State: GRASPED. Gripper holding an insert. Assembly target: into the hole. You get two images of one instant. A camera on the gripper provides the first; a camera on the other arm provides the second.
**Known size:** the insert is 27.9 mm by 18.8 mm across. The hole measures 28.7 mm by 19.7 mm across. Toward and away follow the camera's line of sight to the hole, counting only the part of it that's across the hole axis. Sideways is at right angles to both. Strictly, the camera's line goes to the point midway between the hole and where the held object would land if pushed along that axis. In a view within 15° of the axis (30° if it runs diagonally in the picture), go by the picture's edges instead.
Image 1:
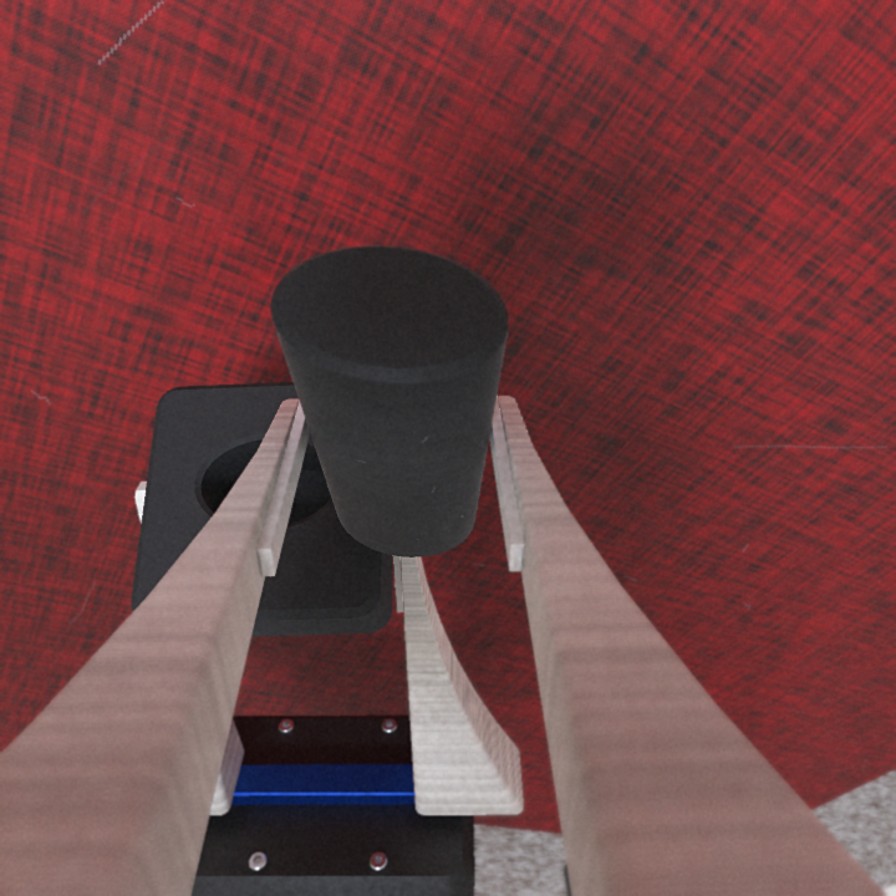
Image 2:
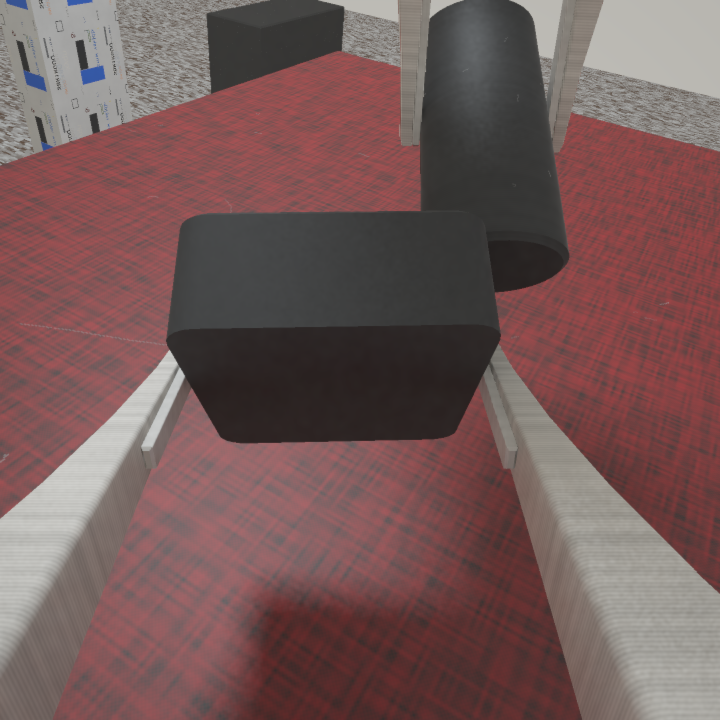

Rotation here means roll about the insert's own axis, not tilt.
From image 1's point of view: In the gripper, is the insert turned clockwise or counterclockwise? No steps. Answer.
clockwise

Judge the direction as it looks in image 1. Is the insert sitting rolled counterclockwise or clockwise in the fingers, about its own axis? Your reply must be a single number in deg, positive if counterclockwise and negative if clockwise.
-9

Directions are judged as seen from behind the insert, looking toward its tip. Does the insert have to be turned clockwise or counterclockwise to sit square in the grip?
counterclockwise
